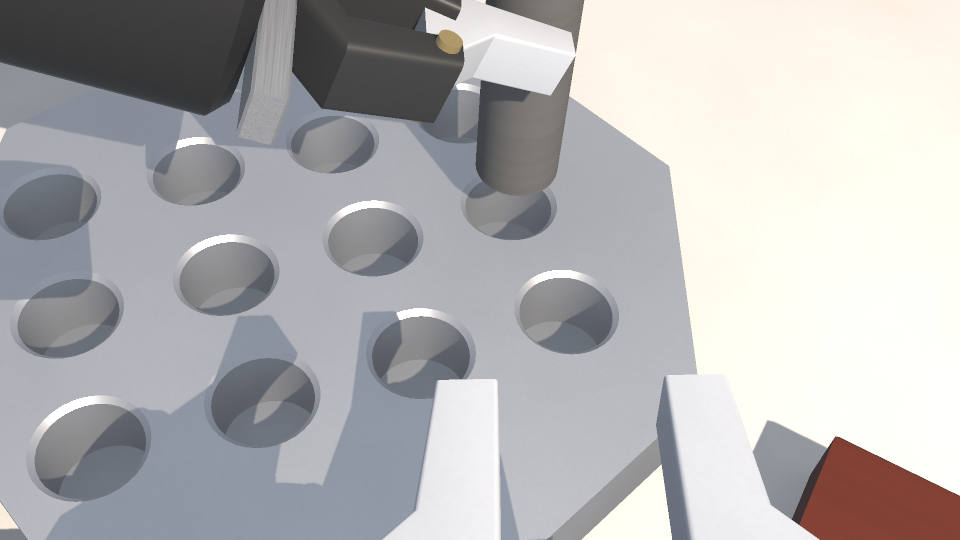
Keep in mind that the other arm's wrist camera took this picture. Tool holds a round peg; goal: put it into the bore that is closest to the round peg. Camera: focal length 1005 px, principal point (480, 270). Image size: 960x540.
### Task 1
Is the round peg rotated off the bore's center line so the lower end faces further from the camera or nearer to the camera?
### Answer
Further
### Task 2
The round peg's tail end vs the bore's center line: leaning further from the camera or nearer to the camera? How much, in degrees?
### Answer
2 deg nearer
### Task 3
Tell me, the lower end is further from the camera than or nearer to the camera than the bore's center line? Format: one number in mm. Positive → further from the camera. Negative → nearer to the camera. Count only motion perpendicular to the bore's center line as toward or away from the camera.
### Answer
-0.1
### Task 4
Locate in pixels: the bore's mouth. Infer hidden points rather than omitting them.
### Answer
(508, 203)
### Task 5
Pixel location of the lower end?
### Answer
(516, 165)
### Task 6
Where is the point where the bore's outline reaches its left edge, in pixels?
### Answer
(465, 198)
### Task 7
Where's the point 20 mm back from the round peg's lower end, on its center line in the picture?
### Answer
(523, 104)
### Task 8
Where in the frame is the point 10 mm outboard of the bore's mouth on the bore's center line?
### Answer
(511, 175)
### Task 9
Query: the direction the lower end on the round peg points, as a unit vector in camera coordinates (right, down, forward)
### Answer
[-0.05, 0.60, 0.80]
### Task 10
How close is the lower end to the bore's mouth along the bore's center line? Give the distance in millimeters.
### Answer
14.0 mm
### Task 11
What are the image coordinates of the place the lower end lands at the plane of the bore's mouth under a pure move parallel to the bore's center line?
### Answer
(511, 204)
